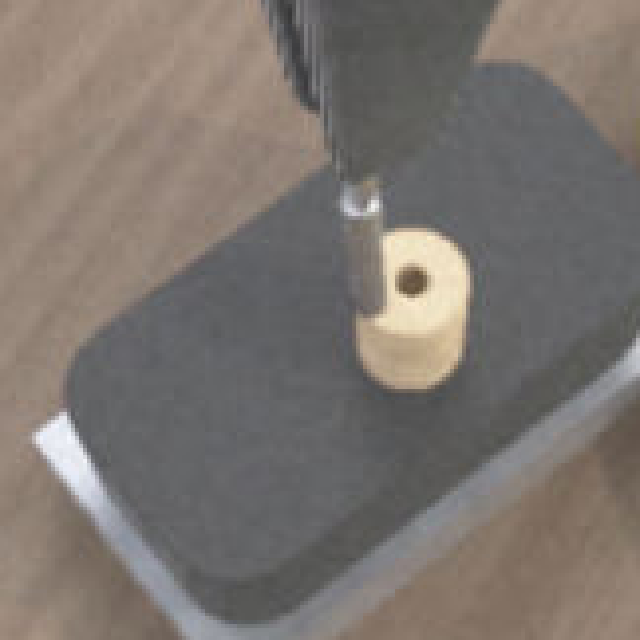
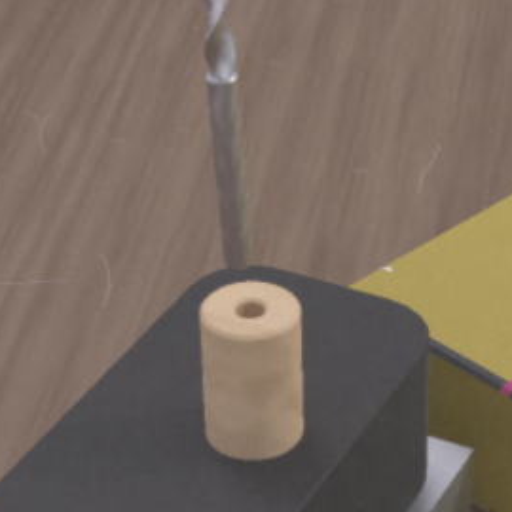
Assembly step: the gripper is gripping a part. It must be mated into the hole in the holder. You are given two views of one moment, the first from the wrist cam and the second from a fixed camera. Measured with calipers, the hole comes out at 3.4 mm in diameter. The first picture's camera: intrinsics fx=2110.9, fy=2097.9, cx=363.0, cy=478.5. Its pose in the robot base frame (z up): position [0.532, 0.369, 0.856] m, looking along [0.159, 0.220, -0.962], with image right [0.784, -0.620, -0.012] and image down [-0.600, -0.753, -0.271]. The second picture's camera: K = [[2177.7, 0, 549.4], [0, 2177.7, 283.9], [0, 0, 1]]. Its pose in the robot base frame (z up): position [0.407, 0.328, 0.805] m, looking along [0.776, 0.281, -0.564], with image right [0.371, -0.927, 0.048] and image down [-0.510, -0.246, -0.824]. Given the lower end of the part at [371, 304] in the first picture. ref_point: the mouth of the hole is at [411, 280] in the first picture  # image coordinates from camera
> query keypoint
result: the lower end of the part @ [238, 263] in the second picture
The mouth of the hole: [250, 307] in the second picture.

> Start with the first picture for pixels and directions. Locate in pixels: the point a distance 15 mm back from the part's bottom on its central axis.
[364, 235]
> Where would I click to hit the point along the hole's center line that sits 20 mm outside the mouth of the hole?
[413, 197]
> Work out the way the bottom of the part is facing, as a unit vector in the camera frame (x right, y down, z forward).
[0.04, 0.31, 0.95]
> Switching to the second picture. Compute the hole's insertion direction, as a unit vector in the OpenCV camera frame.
[-0.05, 0.82, 0.56]
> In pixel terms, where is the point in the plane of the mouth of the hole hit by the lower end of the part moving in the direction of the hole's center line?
[242, 348]
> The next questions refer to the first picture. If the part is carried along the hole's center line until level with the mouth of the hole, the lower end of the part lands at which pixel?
[372, 345]
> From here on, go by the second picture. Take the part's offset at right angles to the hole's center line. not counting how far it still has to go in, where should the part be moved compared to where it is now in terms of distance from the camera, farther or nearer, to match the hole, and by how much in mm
farther, 7.5 mm
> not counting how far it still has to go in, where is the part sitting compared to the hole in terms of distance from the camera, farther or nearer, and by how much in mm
nearer, 7.5 mm
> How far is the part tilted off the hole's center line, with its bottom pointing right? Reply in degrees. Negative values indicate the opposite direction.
3
